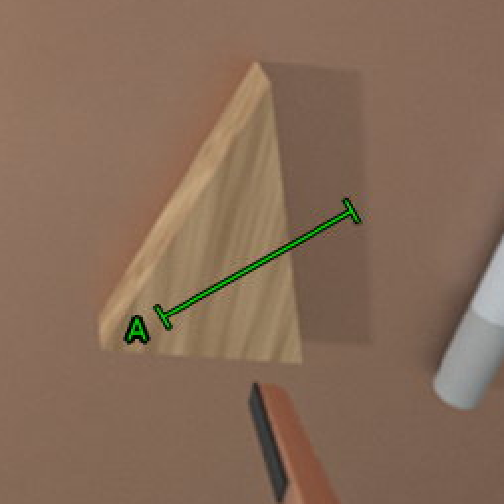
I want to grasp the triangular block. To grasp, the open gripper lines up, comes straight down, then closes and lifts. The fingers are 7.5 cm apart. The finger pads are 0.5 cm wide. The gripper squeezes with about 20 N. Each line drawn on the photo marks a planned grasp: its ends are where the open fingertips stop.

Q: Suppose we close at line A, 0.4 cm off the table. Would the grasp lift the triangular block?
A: No
